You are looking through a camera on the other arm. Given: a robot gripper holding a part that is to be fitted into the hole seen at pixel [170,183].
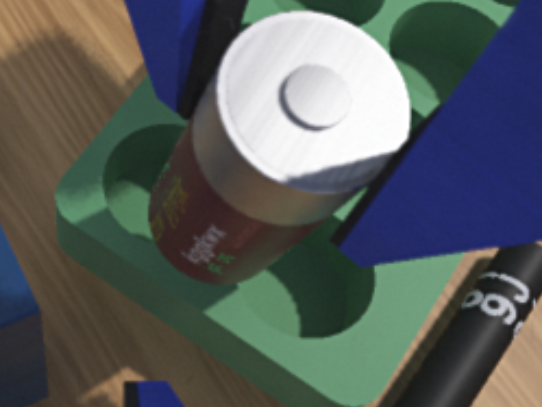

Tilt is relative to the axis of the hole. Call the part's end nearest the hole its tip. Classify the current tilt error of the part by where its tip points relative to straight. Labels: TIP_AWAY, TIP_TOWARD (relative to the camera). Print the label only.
TIP_AWAY

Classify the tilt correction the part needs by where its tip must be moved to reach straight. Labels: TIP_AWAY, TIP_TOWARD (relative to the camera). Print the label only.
TIP_TOWARD

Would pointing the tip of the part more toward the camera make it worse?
No

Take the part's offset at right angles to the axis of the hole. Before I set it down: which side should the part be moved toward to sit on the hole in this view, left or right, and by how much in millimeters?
Left, 13.1 millimeters

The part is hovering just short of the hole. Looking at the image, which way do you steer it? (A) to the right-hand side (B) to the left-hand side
B

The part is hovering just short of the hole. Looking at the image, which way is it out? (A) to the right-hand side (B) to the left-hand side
A

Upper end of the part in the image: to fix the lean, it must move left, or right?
left

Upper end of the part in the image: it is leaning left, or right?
right

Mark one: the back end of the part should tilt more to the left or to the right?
left

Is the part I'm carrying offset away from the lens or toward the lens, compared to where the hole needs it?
It's offset toward the lens.
